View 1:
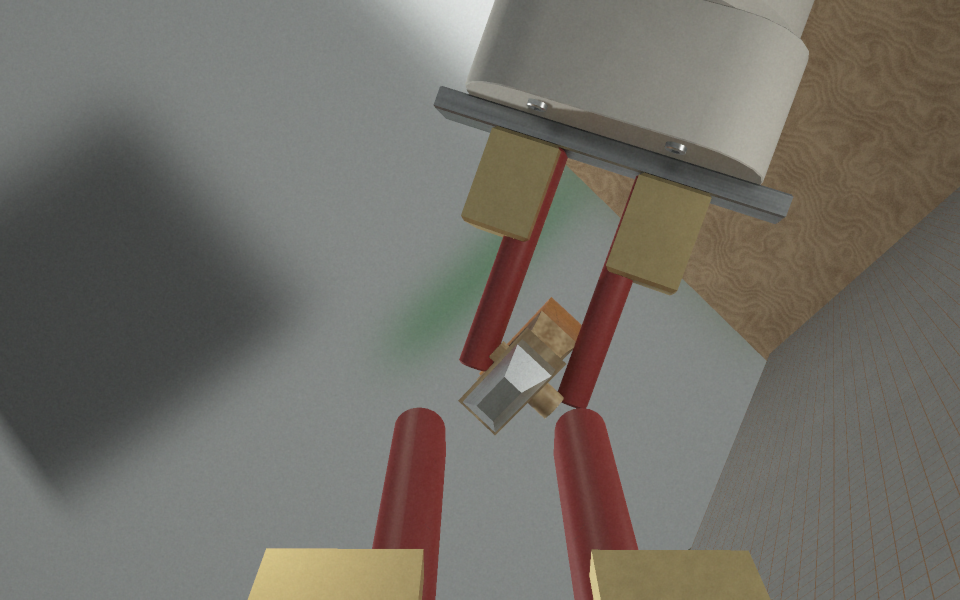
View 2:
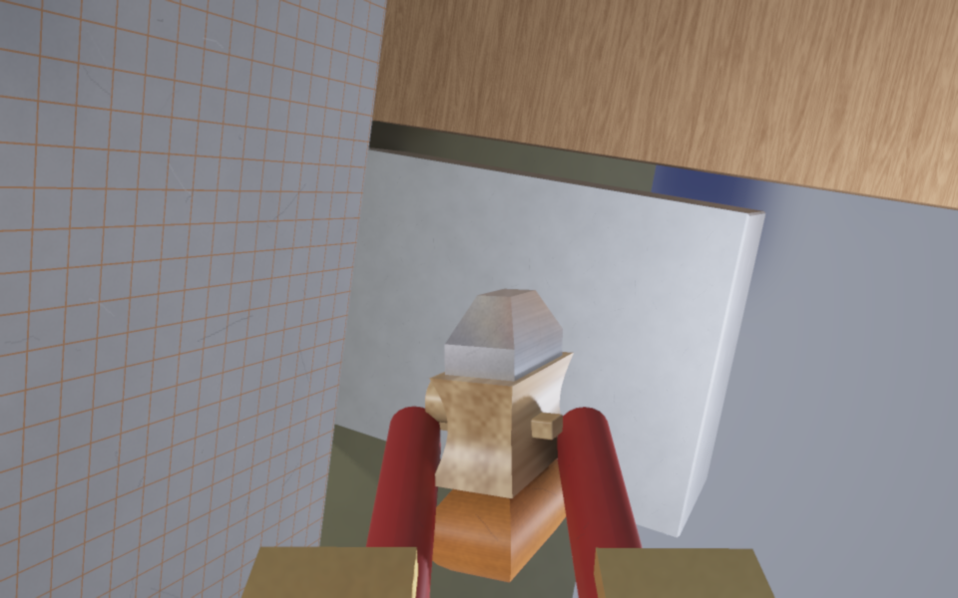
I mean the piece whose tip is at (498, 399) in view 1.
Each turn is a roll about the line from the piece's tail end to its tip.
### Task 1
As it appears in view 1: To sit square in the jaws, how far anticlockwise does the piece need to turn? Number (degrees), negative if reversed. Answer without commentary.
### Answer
24.3
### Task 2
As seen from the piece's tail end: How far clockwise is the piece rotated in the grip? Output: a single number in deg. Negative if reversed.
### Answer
-24.3
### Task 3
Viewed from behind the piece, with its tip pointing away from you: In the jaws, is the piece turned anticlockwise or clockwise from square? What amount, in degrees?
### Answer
Anticlockwise, 24.3 deg
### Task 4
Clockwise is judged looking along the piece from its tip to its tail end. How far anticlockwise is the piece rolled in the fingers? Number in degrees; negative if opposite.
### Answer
-24.3
